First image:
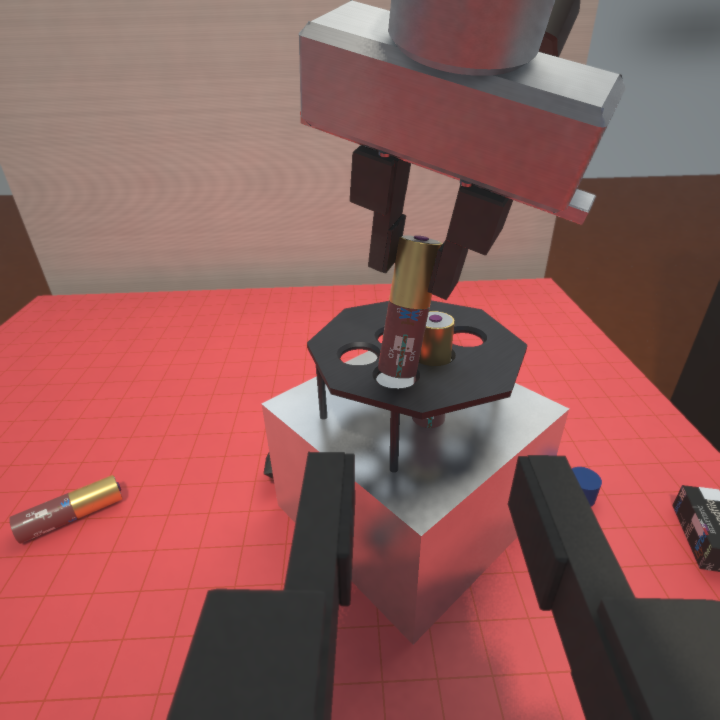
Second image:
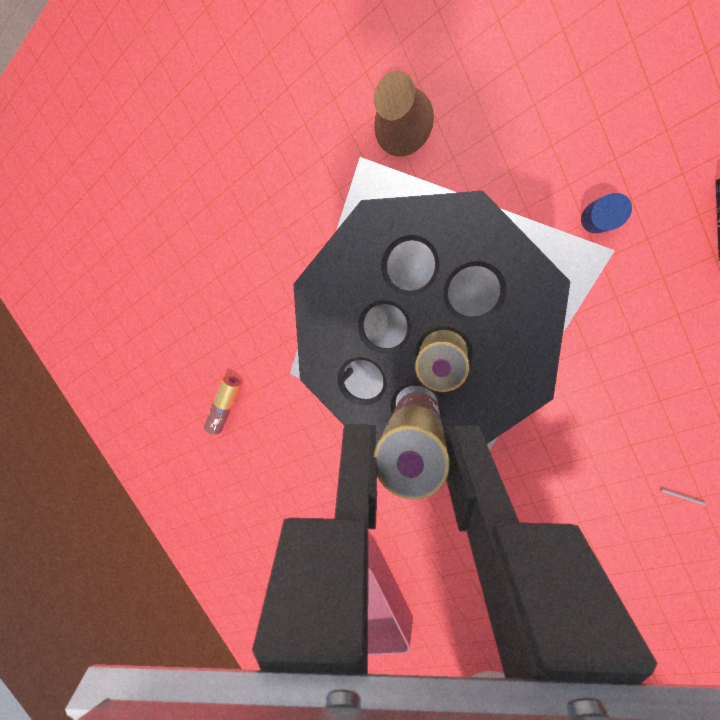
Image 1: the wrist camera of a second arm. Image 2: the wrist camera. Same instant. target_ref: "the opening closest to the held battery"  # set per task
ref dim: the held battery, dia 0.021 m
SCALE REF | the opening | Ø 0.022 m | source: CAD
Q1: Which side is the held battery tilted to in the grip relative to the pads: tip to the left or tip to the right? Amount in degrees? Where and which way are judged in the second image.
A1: Right, 10°

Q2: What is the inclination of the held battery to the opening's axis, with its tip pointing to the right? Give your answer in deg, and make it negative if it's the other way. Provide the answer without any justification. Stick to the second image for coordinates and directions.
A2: -1

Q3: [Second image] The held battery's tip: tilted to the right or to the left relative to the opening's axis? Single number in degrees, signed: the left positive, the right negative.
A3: 1

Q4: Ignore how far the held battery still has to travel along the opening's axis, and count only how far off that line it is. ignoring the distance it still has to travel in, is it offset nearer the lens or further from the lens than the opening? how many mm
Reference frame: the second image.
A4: further from the lens, 0.9 mm

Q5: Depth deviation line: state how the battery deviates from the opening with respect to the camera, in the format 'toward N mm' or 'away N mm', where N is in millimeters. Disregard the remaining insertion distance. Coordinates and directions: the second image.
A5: away 0.9 mm

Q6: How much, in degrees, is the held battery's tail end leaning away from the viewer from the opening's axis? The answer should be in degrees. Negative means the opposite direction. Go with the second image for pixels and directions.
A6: -13

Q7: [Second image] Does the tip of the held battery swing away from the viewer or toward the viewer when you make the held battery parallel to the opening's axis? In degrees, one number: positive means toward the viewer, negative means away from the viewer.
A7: 13
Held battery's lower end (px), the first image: (397, 370)
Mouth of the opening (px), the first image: (396, 374)
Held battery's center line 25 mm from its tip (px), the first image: (405, 326)
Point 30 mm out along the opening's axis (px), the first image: (397, 325)
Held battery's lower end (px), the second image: (417, 412)
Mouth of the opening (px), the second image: (416, 408)
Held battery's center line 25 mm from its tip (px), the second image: (415, 425)
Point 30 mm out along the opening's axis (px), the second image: (408, 436)
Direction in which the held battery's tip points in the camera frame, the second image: [0.20, -0.04, 0.98]
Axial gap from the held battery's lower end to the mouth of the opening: 3.3 mm
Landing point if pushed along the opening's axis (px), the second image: (418, 410)
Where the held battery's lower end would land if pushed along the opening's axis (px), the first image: (396, 375)
